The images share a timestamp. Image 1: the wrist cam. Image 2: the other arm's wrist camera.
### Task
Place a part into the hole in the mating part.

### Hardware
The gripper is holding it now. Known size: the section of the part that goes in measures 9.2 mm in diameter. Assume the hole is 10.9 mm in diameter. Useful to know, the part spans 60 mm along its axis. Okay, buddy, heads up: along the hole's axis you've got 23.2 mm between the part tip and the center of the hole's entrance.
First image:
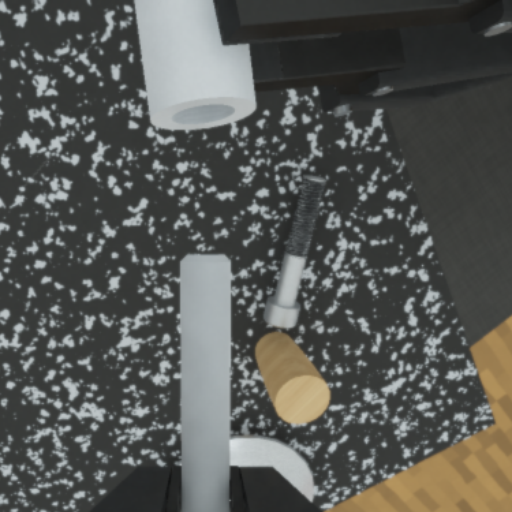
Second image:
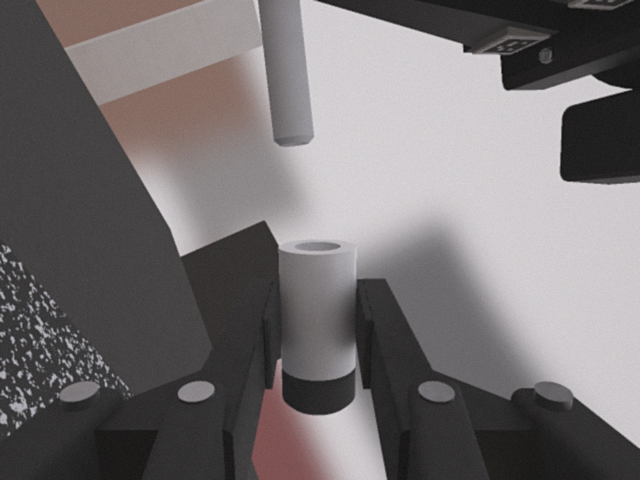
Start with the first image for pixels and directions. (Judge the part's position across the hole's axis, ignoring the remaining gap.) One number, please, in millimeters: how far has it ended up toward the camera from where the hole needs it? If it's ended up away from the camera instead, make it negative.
-4.2 mm
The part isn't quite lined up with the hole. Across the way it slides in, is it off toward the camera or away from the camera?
away
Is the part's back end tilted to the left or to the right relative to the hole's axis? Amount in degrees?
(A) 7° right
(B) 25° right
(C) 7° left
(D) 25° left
C
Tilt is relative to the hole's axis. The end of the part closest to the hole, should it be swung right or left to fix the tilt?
It should be swung left.
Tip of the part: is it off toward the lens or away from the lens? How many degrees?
Toward the lens, 3°
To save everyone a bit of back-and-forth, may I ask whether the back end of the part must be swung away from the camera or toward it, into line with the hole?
Toward
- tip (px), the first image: [205, 254]
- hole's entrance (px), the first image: [203, 114]
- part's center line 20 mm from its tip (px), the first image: [205, 363]
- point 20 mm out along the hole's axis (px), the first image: [218, 233]
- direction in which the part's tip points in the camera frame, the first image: [0.00, -0.99, -0.14]
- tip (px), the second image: [294, 144]
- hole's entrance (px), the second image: [317, 246]
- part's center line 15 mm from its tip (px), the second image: [287, 76]
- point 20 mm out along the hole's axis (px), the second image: [316, 158]
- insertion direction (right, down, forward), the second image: [0.01, 0.98, 0.18]
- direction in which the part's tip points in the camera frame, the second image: [0.11, 0.99, 0.08]
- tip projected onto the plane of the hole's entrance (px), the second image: [296, 245]
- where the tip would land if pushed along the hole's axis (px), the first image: [188, 123]
